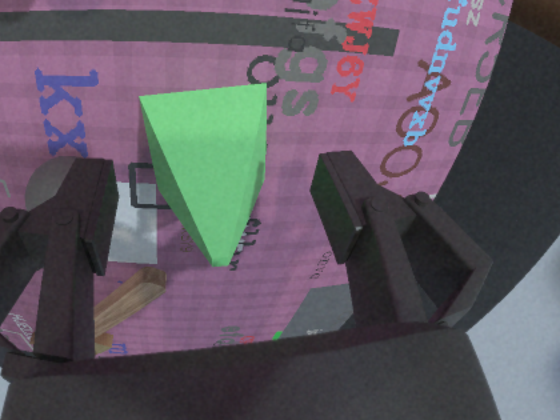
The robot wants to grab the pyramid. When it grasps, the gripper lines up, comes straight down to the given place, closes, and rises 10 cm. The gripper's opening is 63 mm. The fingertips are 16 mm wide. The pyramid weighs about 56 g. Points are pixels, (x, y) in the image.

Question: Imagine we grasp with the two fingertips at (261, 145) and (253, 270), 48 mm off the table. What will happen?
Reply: It's held firmly, and lifts cleanly.
